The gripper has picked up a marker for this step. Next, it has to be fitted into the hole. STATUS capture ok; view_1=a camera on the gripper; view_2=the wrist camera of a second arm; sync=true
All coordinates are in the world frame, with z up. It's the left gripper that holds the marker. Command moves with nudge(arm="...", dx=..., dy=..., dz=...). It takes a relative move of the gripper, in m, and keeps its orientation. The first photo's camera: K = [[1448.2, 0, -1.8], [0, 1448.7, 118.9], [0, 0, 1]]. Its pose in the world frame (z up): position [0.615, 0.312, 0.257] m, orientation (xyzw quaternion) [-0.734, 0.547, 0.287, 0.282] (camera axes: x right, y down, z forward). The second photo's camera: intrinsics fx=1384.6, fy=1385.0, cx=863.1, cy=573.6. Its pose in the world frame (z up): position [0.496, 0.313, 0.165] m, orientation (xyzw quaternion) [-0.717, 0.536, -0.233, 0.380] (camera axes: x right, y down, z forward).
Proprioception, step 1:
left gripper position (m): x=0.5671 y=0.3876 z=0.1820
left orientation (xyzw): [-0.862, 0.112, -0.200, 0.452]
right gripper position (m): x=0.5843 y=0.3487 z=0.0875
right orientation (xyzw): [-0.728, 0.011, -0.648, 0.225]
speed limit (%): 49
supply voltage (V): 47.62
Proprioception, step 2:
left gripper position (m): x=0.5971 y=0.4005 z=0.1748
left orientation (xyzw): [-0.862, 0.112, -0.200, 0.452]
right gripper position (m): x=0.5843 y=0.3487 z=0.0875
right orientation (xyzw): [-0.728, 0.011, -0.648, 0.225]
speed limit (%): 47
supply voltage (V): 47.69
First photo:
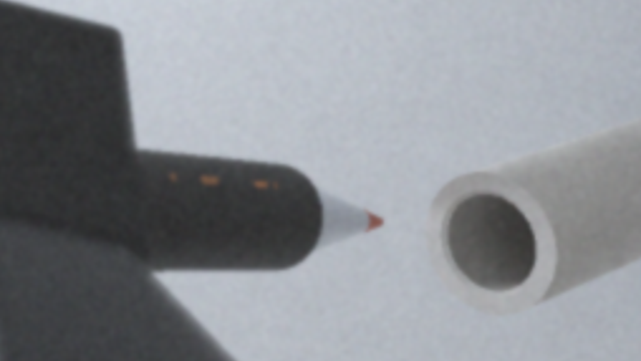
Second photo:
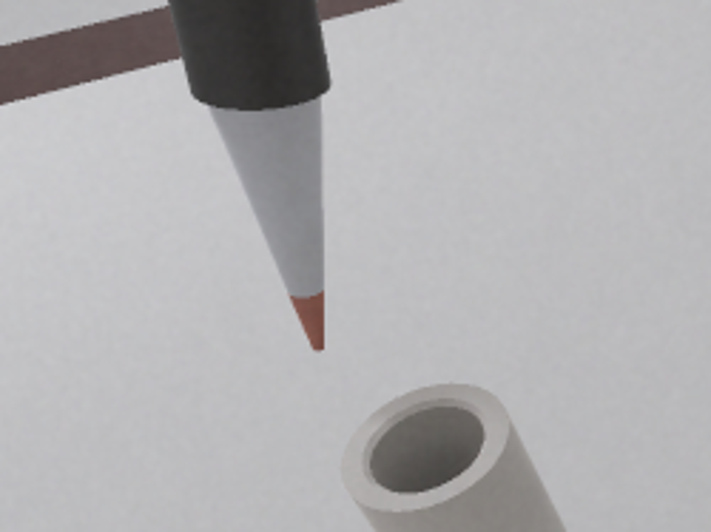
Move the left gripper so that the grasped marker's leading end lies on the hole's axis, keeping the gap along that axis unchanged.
nudge(arm="left", dx=-0.0022, dy=-0.0088, dz=-0.0006)
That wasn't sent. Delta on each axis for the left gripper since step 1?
x=0.0300 y=0.0129 z=-0.0072
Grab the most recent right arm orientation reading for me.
[-0.728, 0.011, -0.648, 0.225]
